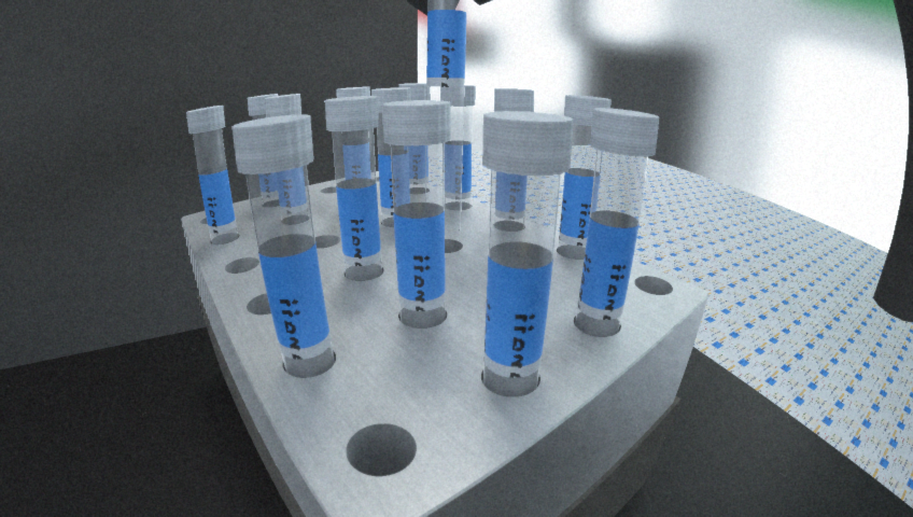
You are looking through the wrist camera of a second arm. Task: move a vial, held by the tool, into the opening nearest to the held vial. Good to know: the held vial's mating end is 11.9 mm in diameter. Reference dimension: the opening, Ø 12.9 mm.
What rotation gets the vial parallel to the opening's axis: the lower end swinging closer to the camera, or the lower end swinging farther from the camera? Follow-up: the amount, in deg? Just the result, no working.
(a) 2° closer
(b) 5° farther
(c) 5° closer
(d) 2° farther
d
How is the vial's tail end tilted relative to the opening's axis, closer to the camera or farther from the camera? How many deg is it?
2° farther
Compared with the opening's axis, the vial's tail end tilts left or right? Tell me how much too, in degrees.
1° right
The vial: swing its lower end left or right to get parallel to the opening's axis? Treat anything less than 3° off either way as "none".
none
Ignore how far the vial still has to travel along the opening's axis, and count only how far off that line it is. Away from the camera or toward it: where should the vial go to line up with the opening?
Away from it
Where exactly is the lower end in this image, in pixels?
(442, 231)
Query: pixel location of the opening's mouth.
(444, 245)
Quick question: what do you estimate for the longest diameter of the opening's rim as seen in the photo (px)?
36
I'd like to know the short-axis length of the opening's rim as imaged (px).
14
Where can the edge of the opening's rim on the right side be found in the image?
(462, 245)
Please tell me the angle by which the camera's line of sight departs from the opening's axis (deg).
67
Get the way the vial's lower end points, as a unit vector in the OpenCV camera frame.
[-0.02, 0.91, 0.40]
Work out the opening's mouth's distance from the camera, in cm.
15.7 cm
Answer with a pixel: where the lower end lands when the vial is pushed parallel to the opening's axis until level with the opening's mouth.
(443, 251)
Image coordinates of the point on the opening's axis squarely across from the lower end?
(444, 226)
